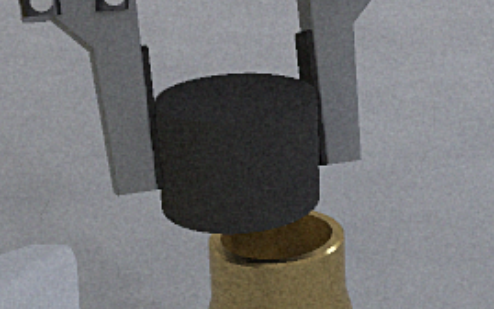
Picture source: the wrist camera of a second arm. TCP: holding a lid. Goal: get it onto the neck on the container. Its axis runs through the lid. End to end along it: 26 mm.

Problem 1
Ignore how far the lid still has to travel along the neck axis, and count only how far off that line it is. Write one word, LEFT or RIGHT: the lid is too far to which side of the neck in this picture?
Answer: LEFT
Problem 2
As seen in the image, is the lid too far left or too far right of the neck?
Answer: Too far left
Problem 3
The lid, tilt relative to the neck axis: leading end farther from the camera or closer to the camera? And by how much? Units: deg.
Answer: 0.0 degrees
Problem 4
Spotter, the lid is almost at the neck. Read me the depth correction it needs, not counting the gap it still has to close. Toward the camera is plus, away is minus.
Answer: -2 mm
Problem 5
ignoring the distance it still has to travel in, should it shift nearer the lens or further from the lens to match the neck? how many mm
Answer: further from the lens, 2 mm
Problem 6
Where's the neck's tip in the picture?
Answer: [276, 234]
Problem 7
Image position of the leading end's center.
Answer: [241, 201]
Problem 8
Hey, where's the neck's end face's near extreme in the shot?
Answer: [279, 263]
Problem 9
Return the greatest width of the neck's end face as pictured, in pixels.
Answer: 131
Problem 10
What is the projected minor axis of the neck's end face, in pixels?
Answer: 55
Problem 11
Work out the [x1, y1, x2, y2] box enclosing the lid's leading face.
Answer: [162, 172, 319, 234]
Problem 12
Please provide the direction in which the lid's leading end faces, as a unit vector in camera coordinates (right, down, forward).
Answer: [-0.01, 0.96, 0.27]
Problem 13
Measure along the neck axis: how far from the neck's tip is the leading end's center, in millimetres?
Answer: 10 mm
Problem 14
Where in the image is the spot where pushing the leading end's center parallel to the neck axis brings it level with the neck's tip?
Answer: [243, 239]
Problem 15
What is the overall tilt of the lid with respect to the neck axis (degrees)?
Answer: 0.0
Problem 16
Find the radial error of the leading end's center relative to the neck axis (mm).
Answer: 8
